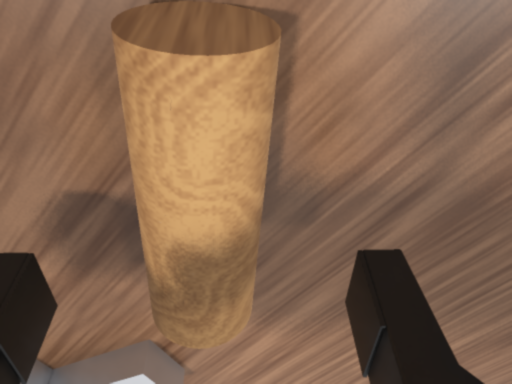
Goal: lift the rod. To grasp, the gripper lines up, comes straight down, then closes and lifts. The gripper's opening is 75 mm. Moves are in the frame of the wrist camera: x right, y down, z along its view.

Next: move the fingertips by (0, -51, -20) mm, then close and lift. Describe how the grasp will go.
It's held firmly, and lifts cleanly.
